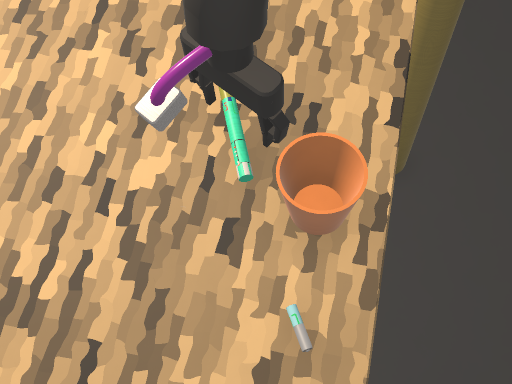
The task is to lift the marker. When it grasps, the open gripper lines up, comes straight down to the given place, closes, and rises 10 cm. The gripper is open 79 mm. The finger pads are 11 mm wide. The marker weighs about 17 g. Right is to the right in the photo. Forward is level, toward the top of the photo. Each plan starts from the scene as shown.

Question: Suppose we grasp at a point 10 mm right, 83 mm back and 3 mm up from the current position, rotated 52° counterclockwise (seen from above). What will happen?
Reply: A finger hits the cup on the way in.

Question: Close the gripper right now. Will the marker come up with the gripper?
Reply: Yes

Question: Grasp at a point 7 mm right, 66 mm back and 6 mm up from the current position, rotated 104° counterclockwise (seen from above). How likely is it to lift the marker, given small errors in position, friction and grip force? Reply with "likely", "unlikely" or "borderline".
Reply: borderline

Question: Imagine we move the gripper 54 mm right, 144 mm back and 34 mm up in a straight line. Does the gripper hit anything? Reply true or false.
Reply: true

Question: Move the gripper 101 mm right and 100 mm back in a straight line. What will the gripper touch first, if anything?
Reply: The marker

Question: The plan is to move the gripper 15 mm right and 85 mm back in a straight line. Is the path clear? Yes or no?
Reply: No
